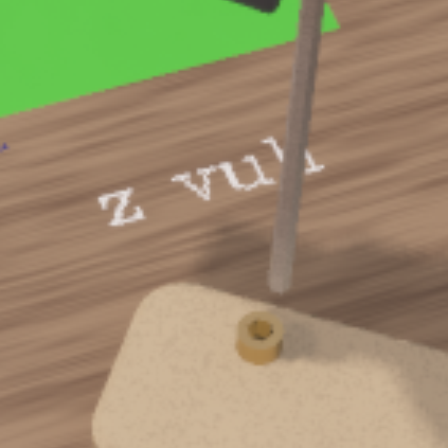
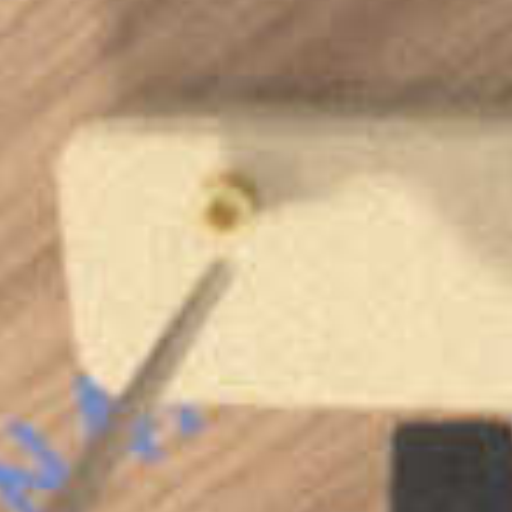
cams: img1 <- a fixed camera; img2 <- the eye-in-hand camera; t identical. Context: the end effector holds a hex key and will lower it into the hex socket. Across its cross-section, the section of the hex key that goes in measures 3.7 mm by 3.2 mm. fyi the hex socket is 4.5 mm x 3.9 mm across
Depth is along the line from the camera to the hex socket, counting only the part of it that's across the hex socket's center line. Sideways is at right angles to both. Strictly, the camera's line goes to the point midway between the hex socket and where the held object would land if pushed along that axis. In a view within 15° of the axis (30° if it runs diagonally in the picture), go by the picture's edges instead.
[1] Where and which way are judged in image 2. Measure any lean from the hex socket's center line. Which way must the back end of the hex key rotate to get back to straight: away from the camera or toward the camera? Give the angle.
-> Away from the camera, 6°
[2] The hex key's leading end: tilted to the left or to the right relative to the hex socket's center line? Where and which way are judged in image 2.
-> Right
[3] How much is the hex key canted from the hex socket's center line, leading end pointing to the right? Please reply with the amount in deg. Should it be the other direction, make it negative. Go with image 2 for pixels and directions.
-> 3
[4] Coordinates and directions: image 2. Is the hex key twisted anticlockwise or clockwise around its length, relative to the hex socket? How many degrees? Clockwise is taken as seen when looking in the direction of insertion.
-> Unclear from this view: probably between 33 degrees clockwise and 4 degrees anticlockwise. A closer look or another angle would help.
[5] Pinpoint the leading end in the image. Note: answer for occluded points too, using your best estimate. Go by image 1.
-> (278, 286)
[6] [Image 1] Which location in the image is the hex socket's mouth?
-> (260, 330)
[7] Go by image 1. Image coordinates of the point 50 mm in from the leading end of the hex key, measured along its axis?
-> (305, 57)
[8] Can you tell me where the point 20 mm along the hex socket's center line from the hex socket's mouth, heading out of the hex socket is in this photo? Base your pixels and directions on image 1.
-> (265, 256)
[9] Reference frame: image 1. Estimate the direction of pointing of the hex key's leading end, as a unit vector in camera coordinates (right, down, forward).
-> [-0.06, 0.71, 0.70]
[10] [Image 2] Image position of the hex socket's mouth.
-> (222, 215)
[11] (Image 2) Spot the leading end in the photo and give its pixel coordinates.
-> (220, 272)
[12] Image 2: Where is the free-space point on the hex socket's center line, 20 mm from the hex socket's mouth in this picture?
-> (184, 288)
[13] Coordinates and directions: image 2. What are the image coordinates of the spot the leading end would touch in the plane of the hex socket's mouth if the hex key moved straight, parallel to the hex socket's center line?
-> (245, 221)
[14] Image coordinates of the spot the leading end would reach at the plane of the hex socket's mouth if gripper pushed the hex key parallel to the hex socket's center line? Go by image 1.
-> (274, 338)
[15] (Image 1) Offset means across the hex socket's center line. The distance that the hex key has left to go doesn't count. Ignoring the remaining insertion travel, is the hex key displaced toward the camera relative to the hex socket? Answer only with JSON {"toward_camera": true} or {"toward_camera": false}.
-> {"toward_camera": true}
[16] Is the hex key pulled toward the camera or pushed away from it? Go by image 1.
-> pulled
